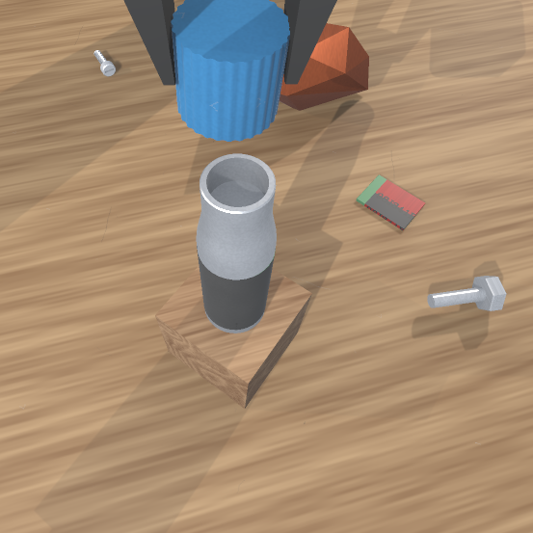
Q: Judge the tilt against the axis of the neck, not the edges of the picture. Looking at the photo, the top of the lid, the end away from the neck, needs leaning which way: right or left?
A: left
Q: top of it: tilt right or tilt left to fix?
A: left
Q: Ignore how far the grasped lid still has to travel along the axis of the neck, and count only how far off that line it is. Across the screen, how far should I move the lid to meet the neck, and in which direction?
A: 2.6 mm to the right
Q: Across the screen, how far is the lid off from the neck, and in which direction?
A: 2.6 mm to the left
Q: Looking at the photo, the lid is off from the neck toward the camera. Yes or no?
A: No
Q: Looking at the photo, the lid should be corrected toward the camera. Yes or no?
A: Yes
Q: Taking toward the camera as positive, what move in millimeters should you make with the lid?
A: 10.7 mm
